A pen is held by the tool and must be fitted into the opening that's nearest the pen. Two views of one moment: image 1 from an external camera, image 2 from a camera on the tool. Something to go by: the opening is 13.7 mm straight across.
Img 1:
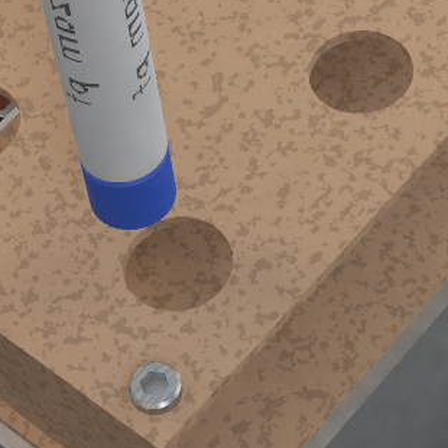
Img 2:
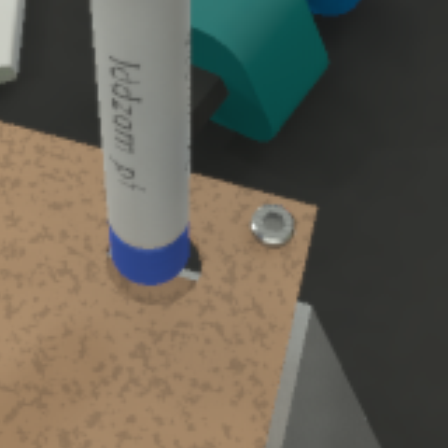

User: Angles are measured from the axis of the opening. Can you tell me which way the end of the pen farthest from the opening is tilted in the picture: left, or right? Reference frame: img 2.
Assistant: Left
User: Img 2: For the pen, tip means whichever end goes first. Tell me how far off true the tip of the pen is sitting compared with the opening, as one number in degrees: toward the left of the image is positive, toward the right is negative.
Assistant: -2°
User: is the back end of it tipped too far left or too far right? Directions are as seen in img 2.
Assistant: left
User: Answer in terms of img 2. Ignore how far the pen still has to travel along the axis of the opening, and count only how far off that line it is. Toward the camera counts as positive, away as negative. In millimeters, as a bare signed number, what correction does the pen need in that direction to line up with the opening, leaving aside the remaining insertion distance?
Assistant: -4.8
